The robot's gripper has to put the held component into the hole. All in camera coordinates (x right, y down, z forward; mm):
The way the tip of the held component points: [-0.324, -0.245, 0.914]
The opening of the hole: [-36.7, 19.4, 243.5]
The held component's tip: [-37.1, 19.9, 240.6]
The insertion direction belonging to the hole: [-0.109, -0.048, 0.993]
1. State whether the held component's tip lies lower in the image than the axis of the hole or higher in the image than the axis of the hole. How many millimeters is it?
0 mm

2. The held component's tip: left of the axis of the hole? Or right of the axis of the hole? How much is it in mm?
Left, 1 mm

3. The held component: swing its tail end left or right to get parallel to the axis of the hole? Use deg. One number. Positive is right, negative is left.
-13

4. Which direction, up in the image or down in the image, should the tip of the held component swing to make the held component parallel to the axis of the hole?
Down
